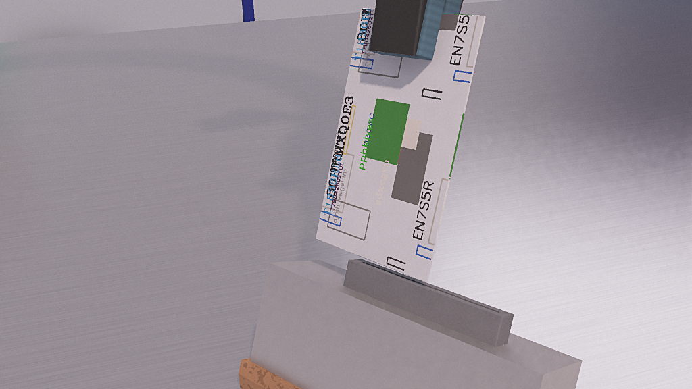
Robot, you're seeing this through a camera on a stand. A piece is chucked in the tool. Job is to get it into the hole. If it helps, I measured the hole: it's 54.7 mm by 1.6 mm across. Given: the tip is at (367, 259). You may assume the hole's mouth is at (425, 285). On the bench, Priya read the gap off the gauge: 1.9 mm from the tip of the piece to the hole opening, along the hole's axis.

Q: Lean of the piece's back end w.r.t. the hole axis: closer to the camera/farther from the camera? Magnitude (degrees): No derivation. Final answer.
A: 0°
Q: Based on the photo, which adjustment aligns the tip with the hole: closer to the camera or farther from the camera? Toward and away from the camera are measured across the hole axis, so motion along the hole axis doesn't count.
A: Closer
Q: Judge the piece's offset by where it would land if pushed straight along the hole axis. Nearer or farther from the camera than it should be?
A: farther
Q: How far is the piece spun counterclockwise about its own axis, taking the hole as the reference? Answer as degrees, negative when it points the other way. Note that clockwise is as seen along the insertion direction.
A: -6
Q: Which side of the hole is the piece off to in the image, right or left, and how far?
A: Left, 21.0 mm
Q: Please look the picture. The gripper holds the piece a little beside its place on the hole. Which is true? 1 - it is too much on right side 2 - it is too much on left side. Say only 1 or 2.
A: 2
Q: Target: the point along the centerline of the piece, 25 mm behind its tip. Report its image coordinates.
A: (382, 189)
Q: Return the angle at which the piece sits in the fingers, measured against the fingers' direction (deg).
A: 0
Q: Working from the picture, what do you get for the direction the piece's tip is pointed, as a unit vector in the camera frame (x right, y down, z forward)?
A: [-0.20, 0.97, 0.11]
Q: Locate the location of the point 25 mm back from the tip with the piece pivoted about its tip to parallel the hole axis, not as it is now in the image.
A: (382, 189)
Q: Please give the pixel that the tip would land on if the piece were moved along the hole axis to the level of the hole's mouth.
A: (366, 264)
